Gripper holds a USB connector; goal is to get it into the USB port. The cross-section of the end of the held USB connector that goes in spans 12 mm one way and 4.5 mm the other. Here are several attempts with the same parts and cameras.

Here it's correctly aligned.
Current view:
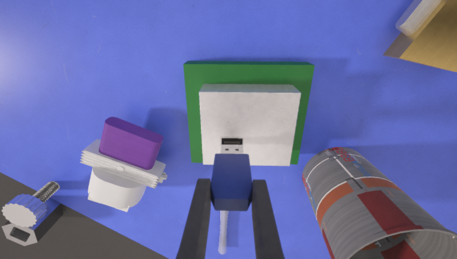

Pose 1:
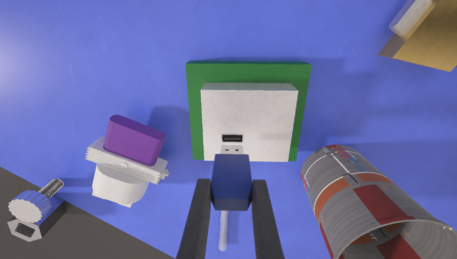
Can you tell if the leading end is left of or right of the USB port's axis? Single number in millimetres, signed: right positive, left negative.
0

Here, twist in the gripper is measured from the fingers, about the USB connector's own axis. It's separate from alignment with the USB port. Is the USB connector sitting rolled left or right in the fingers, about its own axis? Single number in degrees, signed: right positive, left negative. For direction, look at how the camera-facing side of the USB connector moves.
0.0

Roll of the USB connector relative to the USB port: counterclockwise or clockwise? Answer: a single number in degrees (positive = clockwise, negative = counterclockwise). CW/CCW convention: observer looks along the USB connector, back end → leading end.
0.0

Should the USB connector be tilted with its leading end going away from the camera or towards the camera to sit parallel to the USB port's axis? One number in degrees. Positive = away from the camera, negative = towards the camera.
0.0

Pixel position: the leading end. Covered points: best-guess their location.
x=231, y=148

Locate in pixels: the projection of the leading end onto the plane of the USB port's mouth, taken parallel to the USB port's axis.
x=232, y=138

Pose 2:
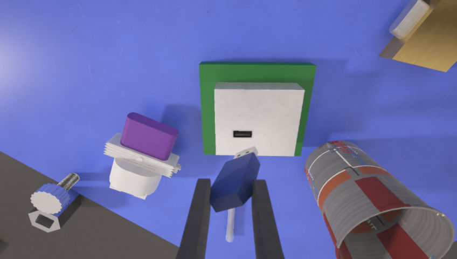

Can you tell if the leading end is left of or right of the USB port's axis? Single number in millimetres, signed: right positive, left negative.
2

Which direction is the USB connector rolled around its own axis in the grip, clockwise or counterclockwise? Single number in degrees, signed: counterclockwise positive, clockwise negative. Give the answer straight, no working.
29.8

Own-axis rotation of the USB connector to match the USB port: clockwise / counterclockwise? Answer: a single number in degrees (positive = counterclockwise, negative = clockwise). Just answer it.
-30.3

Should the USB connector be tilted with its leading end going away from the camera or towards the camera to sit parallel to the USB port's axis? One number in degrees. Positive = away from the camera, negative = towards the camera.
-5.8

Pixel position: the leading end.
x=247, y=152

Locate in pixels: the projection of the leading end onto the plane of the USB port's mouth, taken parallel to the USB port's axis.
x=245, y=134

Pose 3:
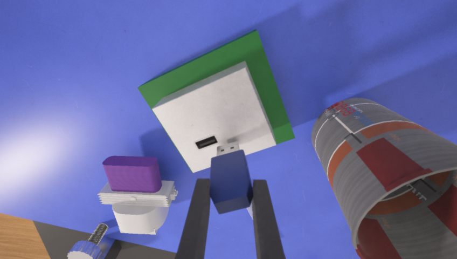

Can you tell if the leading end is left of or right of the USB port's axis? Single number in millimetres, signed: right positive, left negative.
13

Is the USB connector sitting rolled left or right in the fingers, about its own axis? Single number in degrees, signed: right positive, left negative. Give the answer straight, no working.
-16.7

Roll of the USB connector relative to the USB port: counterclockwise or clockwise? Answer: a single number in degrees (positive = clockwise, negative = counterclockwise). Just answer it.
7.8

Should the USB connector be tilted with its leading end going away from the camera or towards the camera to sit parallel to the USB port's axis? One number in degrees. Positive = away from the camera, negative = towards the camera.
-2.2

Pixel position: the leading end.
x=228, y=147

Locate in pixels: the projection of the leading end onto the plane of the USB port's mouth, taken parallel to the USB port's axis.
x=228, y=144

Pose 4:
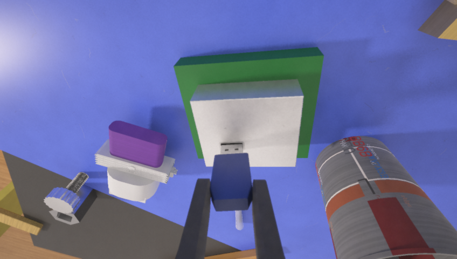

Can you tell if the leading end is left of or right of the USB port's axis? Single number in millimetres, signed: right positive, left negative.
0

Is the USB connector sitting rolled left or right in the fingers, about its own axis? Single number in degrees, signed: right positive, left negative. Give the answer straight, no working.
-5.3

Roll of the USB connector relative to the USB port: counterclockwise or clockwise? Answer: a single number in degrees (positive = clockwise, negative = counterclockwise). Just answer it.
0.5

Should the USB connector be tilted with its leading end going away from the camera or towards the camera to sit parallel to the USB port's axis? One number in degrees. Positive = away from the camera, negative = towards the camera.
-12.3

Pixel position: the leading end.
x=232, y=147

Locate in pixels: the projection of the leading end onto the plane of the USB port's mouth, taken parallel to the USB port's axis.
x=232, y=146

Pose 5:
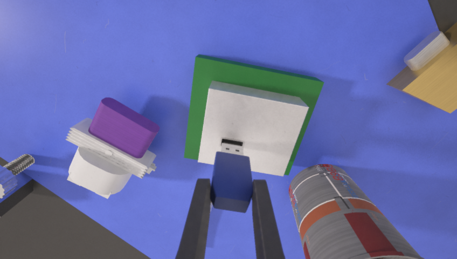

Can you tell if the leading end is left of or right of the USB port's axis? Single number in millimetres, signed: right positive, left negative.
0

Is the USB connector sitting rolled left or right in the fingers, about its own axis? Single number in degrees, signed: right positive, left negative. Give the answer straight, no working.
10.4

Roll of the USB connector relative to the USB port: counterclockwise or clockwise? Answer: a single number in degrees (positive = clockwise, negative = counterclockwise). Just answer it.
0.0

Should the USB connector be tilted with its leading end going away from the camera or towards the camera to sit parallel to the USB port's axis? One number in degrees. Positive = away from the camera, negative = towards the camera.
0.0

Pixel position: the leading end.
x=231, y=147

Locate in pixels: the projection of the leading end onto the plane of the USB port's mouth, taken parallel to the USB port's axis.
x=231, y=143

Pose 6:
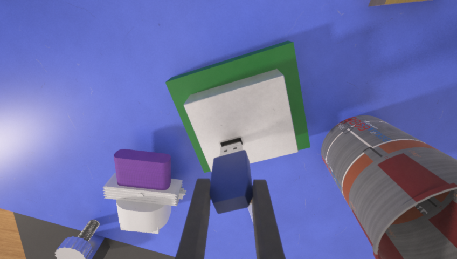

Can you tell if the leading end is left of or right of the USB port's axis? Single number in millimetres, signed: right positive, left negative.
0

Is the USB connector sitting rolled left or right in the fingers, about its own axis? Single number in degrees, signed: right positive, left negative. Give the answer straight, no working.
-18.6

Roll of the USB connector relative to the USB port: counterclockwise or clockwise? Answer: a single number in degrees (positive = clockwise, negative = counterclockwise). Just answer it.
-1.4

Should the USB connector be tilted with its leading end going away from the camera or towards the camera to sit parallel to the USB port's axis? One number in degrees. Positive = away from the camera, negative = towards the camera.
0.0

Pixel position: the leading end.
x=231, y=147

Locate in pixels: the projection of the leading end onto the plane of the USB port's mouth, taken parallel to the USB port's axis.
x=231, y=143

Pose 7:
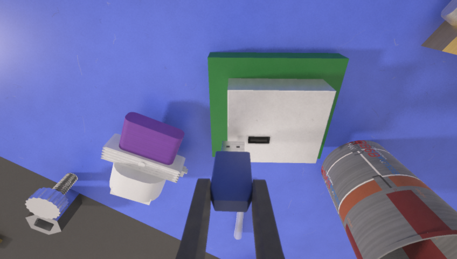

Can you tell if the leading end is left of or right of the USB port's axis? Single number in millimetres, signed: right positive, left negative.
-15

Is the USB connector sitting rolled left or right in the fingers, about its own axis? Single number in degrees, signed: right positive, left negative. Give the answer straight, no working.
0.0

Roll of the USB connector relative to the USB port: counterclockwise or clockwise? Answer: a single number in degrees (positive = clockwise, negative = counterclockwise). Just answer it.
0.0

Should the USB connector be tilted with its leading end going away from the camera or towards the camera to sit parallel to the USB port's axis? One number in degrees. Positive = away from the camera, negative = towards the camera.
-2.0

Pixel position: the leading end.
x=233, y=144

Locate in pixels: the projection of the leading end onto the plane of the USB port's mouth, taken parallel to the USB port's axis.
x=233, y=139
